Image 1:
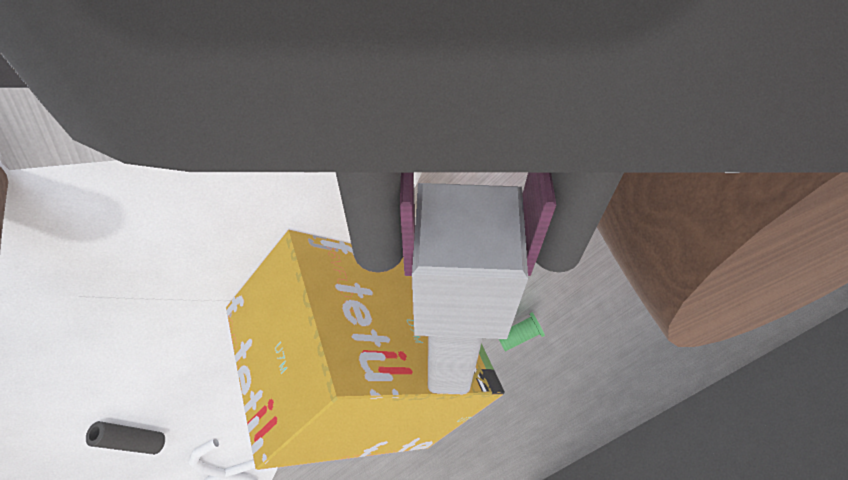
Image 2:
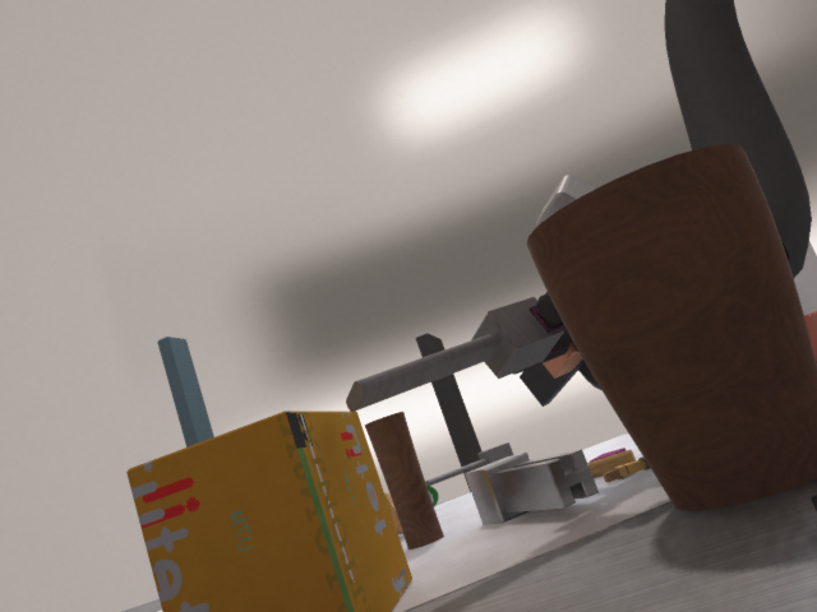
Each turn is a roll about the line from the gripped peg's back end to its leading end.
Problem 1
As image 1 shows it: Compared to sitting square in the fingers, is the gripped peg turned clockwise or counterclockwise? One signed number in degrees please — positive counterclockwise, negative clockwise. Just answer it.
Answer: -3
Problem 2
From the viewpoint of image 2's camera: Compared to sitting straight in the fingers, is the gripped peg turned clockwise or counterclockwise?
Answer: counterclockwise
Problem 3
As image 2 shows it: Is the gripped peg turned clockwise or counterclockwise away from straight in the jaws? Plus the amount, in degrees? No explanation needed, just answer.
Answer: counterclockwise, 3°
